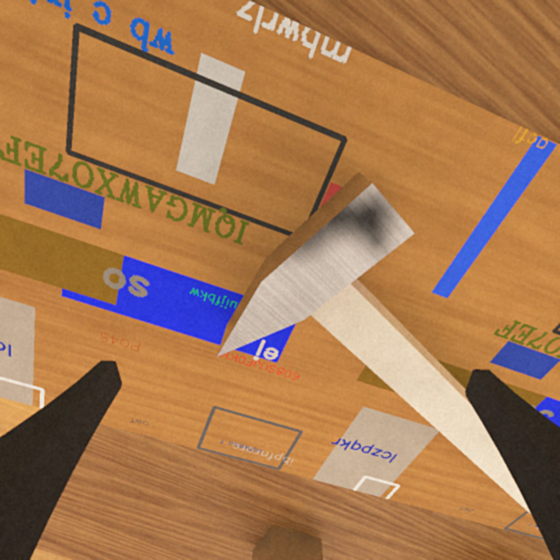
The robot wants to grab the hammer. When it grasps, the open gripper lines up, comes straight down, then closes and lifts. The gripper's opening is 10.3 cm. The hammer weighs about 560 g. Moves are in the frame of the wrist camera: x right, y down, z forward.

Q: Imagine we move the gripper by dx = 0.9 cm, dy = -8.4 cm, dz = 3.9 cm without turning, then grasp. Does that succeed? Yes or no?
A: No

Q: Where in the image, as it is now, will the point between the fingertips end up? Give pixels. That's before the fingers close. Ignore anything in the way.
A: (309, 147)

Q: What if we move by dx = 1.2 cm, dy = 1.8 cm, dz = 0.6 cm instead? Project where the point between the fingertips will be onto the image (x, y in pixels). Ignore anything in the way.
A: (327, 429)

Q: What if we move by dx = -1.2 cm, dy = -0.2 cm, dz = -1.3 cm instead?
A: (247, 385)
